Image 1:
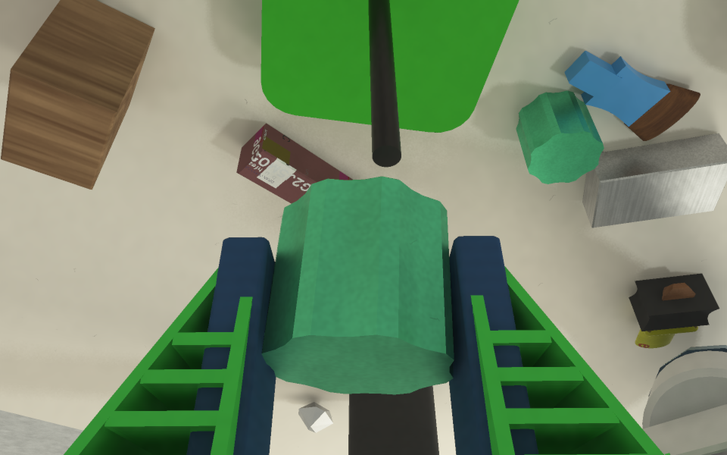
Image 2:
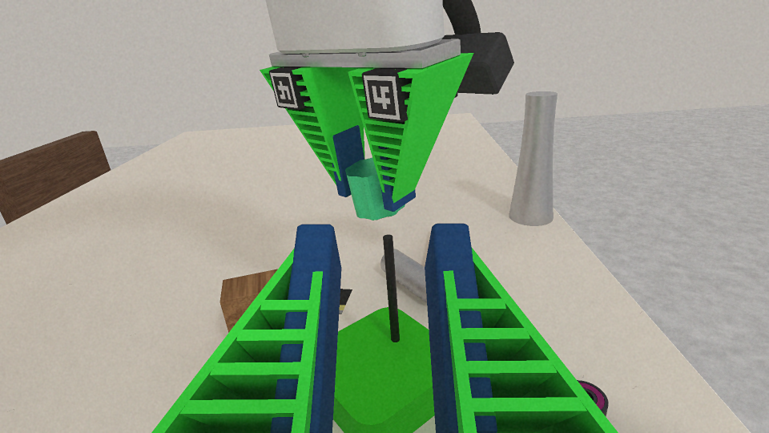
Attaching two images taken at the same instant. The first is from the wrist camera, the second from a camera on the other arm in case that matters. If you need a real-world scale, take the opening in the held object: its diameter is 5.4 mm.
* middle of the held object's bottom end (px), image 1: [366, 225]
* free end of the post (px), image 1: [386, 156]
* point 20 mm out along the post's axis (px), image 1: [391, 249]
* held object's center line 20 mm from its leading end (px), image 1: [359, 350]
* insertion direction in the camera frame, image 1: [-0.01, -0.78, 0.63]
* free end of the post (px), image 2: [387, 236]
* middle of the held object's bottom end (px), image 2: [380, 207]
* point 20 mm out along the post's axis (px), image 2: [385, 200]
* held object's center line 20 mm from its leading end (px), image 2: [372, 171]
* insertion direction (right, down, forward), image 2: [0.07, 0.90, 0.42]
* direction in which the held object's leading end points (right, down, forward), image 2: [0.19, 0.87, 0.46]
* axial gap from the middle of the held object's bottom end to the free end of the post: 15.4 mm
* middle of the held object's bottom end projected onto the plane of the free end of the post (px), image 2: [382, 234]
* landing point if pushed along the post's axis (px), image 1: [365, 156]
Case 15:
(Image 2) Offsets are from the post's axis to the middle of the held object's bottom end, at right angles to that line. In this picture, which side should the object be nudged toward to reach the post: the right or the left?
It should be nudged toward the right.
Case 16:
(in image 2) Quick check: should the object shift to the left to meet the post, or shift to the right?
It should shift to the right.
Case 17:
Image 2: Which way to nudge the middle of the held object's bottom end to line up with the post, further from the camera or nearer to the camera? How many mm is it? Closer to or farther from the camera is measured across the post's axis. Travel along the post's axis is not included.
nearer, 2.6 mm
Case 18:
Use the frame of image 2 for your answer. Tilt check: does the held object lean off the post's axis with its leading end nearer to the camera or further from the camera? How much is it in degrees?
further, 2.6°
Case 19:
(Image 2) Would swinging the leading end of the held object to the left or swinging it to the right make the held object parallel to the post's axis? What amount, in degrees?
left, 6.8°
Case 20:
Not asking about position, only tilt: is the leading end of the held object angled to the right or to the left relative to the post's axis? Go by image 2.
right
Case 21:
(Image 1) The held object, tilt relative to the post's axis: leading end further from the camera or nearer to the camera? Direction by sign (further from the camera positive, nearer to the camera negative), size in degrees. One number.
-6.5
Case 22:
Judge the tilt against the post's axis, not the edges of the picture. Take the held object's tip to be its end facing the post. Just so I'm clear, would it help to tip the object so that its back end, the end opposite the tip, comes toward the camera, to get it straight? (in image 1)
Yes
